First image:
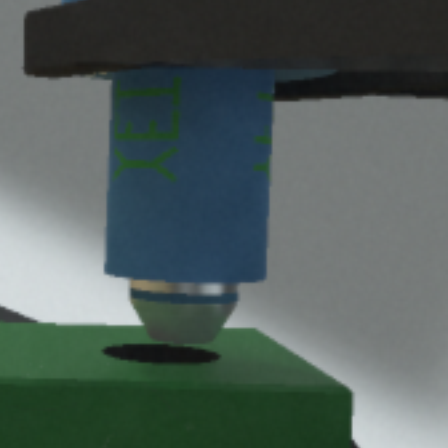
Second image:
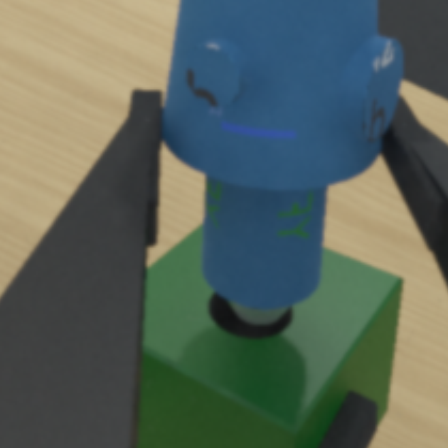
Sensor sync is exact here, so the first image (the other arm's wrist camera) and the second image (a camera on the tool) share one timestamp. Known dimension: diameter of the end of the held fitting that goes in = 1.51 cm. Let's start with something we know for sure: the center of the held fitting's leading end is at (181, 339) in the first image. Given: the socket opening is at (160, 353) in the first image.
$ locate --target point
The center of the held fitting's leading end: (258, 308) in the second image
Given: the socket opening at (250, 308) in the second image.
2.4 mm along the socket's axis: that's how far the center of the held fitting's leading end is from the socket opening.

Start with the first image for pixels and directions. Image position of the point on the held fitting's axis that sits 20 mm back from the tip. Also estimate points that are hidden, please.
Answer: (187, 195)
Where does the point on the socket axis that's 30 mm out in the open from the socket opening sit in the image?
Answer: (168, 140)
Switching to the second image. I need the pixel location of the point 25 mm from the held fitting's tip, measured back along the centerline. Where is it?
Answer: (265, 193)
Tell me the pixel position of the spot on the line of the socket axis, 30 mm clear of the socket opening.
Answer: (258, 172)
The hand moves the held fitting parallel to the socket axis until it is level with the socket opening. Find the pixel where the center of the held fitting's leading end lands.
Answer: (257, 319)
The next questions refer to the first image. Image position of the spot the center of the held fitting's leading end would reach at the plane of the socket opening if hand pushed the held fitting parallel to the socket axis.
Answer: (180, 356)
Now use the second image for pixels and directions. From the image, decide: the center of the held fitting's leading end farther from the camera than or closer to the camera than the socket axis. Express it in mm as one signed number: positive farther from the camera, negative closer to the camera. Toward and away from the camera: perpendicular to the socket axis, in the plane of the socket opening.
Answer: -2.8
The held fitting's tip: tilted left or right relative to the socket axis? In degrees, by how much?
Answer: 0.0 degrees
